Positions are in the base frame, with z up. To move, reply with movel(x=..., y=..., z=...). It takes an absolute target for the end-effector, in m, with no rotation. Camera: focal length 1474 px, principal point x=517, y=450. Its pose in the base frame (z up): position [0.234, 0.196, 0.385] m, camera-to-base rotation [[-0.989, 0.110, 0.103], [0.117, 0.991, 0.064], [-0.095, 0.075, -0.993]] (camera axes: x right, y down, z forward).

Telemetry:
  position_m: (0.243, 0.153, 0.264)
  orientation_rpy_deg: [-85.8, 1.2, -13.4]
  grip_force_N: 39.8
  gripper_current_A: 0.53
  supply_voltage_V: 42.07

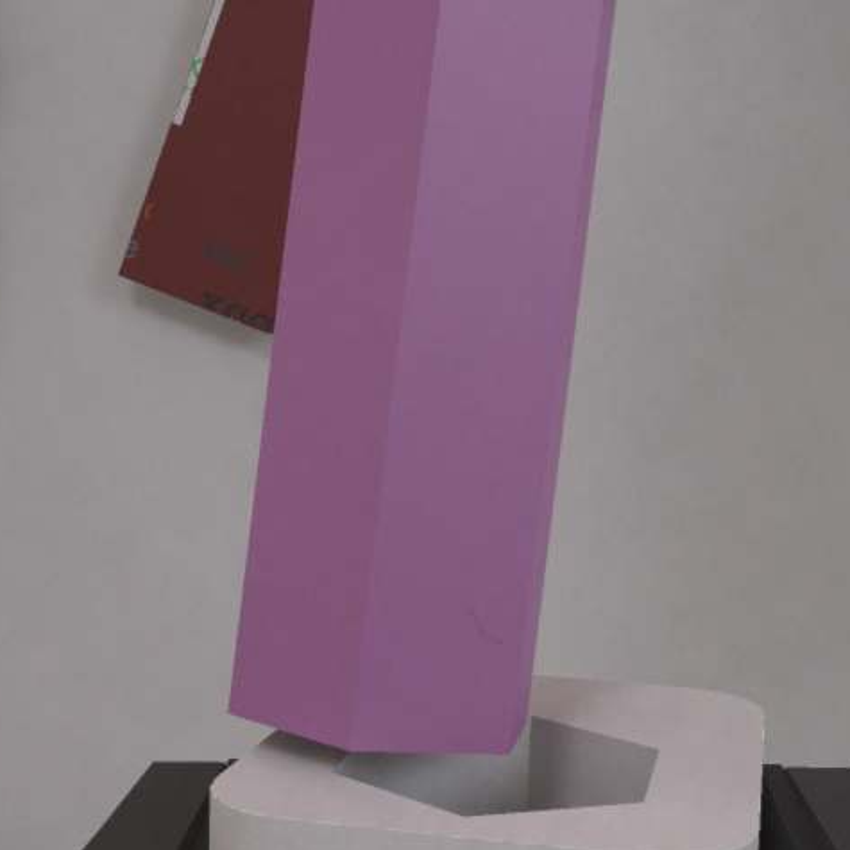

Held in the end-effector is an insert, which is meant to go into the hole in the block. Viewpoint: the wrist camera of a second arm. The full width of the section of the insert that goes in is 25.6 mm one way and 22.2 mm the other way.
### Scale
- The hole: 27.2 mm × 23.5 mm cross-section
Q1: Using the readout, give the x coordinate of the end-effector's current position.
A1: 0.243 m
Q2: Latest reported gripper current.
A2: 0.53 A
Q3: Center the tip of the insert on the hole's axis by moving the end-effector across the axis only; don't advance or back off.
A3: movel(x=0.233, y=0.155, z=0.268)
